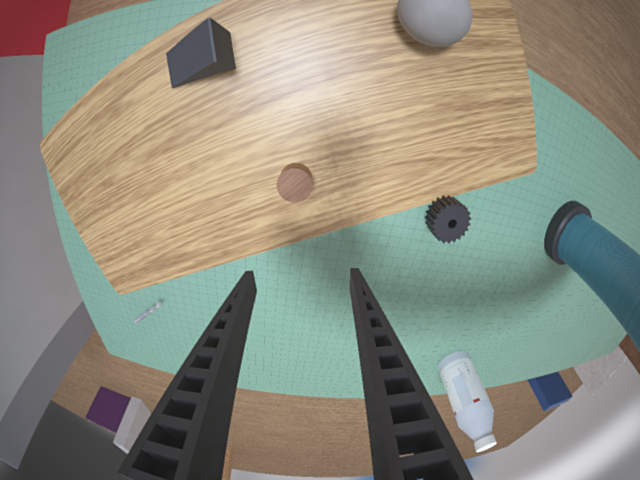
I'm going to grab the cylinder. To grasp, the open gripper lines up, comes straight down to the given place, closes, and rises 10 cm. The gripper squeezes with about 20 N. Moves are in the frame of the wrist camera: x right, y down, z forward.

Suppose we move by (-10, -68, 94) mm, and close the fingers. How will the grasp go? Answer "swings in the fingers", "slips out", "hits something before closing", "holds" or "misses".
holds

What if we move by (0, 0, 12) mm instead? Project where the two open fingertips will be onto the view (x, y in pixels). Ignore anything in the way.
(260, 277) and (347, 275)

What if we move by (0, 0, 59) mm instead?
(273, 269) and (340, 267)

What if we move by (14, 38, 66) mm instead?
(295, 316) and (358, 314)

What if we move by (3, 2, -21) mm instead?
(251, 291) and (362, 289)
